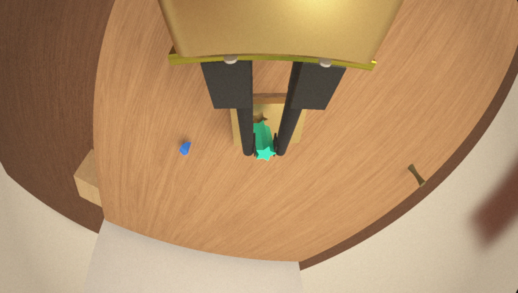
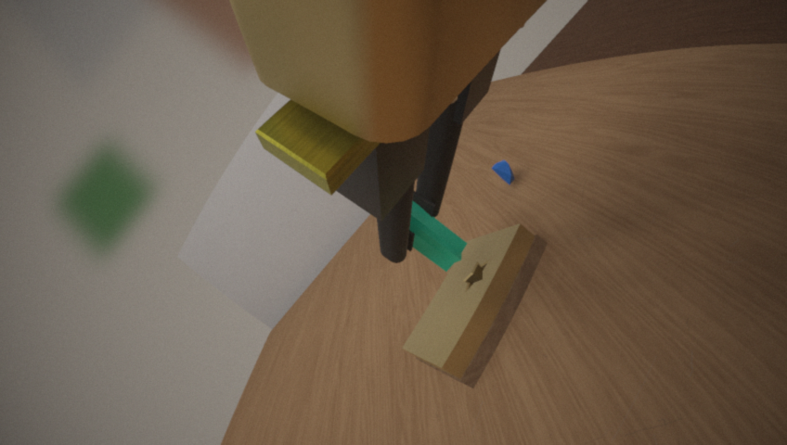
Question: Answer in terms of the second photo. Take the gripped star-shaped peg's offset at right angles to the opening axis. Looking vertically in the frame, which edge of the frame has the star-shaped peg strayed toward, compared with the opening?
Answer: The top edge
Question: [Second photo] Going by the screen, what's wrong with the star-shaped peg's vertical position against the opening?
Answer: It's high
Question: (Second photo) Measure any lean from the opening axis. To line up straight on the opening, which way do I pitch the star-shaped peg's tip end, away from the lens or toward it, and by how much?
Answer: Toward the lens, 4°
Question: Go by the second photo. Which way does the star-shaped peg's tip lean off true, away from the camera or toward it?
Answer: Away
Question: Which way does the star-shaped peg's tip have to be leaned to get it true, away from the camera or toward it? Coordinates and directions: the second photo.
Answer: Toward
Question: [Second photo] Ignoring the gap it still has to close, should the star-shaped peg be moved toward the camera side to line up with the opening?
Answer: No
